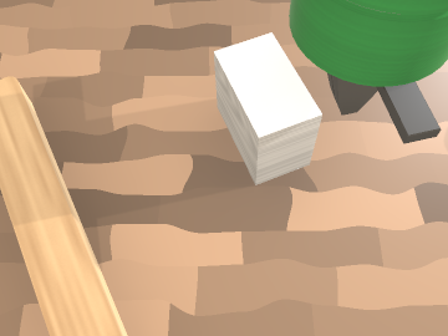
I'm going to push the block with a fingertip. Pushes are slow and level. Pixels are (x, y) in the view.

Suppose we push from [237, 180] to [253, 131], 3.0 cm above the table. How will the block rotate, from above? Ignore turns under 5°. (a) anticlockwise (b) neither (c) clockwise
a
